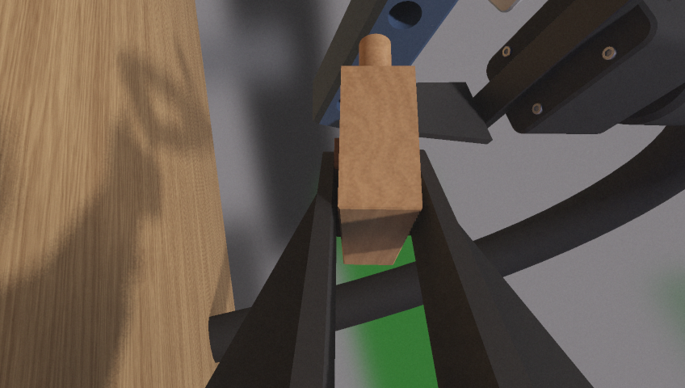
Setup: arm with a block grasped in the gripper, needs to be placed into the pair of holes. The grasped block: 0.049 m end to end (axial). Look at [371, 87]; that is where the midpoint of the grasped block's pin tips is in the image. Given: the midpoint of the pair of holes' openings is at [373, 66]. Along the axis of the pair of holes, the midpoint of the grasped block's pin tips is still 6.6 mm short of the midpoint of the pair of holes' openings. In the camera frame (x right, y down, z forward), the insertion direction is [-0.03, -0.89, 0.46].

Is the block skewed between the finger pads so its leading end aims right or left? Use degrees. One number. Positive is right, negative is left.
2
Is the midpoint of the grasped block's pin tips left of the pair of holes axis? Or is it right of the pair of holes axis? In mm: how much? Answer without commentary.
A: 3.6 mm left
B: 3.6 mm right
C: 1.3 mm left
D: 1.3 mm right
C
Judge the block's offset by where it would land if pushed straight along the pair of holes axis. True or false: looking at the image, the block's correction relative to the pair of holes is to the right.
True
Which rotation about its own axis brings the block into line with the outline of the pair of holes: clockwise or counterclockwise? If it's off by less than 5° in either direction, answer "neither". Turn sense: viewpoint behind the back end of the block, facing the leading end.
Clockwise
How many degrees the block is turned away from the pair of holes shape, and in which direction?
23° counterclockwise
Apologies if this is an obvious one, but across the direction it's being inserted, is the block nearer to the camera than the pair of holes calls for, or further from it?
further
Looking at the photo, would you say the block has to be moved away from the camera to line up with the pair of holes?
No
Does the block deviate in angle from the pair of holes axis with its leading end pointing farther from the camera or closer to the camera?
Closer
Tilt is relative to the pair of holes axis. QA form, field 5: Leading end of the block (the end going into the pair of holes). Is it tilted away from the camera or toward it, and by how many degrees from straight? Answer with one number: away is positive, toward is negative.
-7°
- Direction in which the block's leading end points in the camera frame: [0.02, -0.94, 0.35]
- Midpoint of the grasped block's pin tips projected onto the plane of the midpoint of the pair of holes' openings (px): [370, 71]
